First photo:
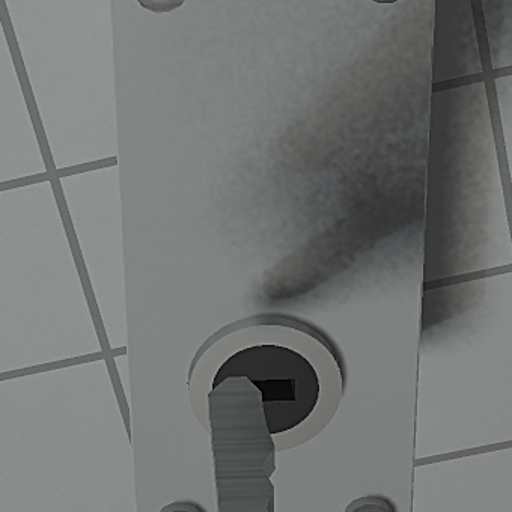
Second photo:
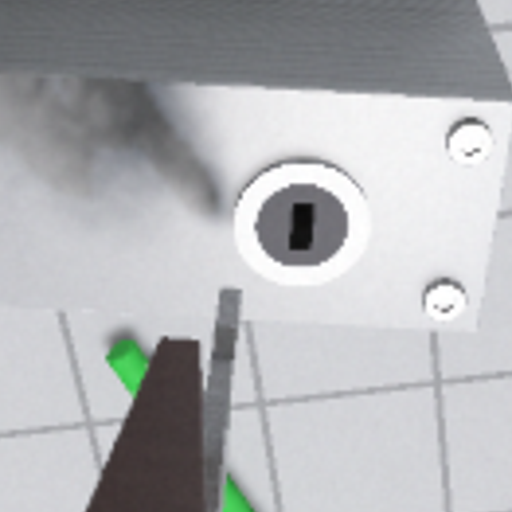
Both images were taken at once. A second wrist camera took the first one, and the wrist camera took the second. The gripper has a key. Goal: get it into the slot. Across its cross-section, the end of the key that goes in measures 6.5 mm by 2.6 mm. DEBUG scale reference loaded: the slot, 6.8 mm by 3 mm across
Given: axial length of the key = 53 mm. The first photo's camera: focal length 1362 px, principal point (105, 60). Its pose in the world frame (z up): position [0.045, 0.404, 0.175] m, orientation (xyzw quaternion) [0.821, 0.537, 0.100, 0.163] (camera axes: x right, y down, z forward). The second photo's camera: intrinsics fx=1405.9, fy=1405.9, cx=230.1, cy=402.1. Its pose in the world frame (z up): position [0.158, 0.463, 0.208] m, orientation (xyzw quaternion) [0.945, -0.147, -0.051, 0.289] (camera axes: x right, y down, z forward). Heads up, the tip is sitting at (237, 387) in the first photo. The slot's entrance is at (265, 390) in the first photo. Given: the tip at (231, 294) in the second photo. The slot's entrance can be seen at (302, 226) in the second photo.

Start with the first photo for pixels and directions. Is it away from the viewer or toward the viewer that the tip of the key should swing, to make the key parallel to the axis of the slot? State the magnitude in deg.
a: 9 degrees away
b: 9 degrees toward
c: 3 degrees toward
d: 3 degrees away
c
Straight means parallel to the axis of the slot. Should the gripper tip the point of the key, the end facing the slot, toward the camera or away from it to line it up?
Toward the camera
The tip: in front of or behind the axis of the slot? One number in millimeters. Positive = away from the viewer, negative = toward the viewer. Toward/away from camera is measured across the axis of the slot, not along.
-9
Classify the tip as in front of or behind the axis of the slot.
In front
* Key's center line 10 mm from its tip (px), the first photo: (244, 443)
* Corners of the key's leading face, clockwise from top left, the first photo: (227, 377), (246, 376), (246, 398), (228, 398)
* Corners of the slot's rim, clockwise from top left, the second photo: (292, 202), (315, 203), (311, 250), (288, 248)
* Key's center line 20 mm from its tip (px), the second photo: (219, 381)
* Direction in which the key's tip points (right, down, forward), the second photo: [0.07, -0.56, 0.83]
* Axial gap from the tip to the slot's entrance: 12 mm
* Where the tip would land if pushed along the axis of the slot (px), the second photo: (232, 250)
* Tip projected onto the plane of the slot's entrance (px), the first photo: (229, 326)
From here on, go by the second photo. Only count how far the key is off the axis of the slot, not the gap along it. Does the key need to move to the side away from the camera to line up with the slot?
No
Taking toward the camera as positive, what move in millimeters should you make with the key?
3 mm
